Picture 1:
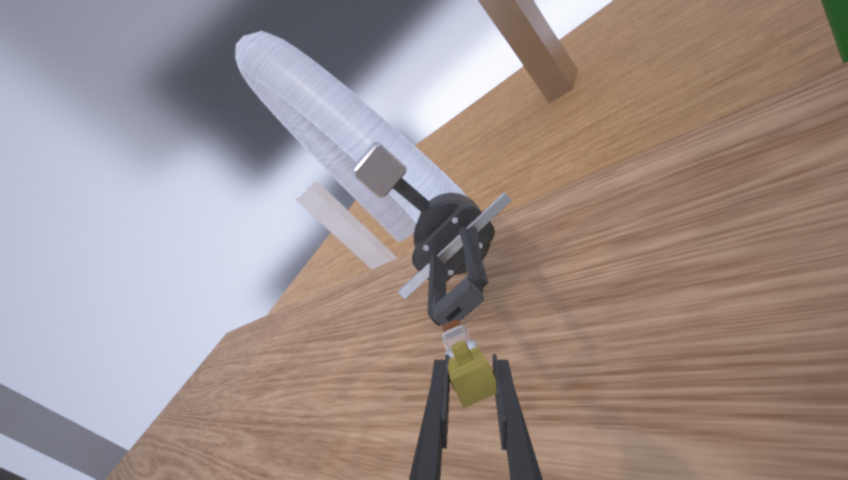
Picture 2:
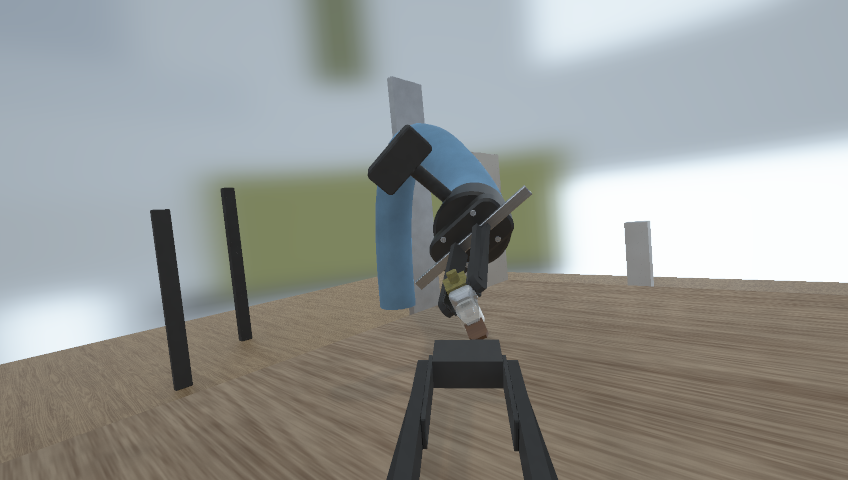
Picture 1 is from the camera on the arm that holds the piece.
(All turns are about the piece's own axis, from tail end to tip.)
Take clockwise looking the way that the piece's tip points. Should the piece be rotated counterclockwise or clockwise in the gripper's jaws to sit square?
Clockwise
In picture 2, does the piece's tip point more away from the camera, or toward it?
Toward
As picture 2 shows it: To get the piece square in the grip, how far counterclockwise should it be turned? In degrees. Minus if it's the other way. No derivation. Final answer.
21
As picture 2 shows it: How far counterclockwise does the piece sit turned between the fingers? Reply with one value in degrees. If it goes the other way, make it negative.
-21
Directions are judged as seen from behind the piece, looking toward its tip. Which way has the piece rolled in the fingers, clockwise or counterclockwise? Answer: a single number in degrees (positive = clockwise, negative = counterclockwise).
-21
